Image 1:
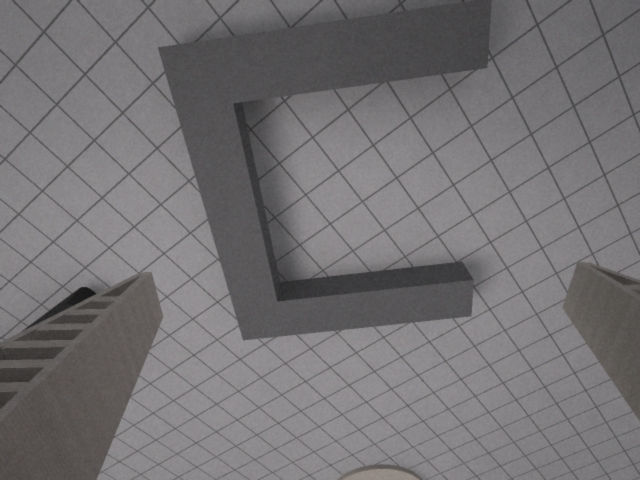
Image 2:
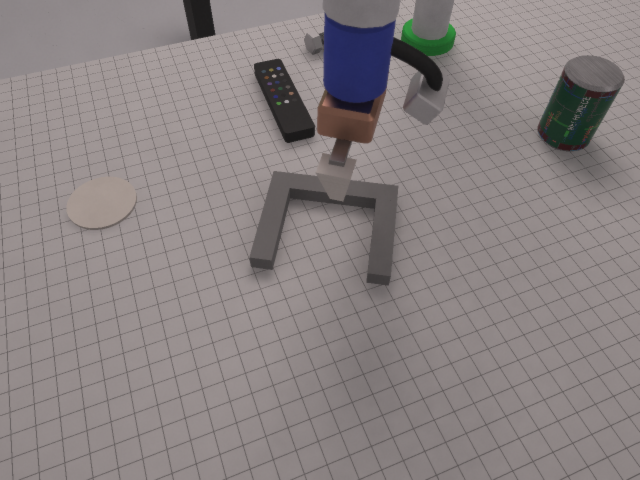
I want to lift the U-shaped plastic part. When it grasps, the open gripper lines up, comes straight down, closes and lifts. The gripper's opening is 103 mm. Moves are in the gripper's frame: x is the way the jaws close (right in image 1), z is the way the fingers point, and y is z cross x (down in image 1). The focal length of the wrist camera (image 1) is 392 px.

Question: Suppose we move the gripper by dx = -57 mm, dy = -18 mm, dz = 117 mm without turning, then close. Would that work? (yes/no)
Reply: yes
